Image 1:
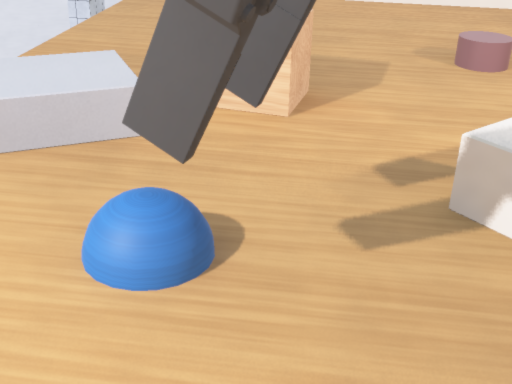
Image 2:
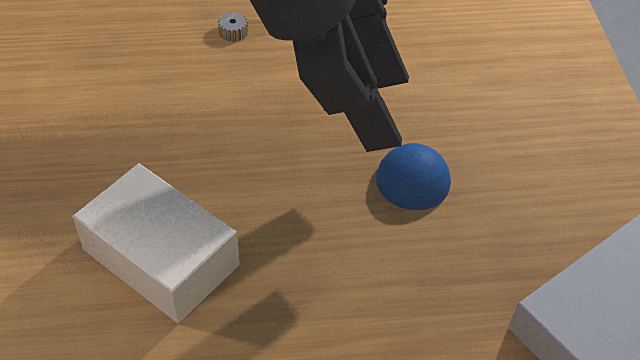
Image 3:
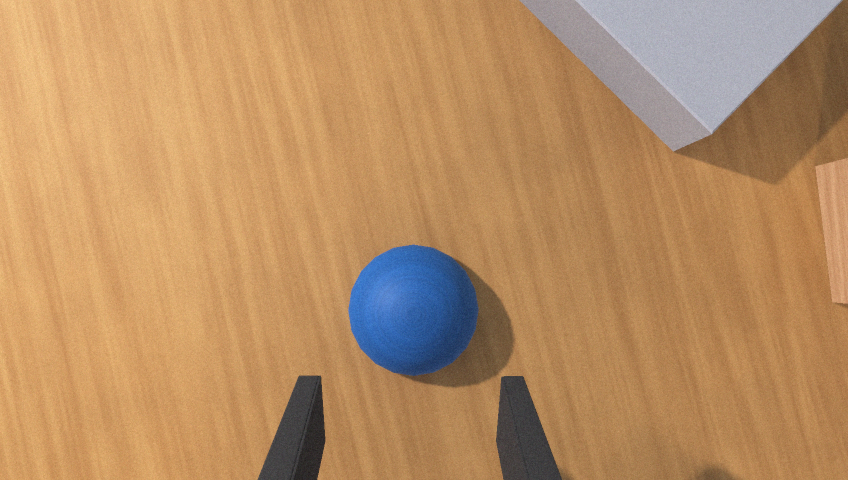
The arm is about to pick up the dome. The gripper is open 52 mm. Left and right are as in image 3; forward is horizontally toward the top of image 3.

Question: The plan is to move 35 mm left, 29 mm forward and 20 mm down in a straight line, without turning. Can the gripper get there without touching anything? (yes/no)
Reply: yes
